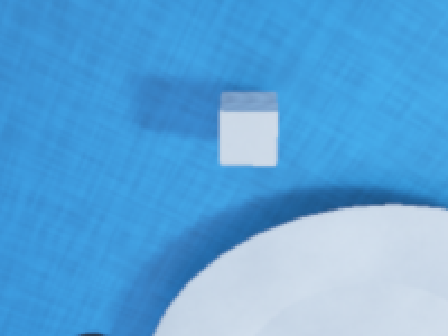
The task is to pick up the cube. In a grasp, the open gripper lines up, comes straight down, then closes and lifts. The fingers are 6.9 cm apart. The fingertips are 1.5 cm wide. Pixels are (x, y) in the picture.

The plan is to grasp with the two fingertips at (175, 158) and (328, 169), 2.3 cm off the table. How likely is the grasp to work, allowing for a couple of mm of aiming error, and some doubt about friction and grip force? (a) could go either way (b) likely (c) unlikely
a
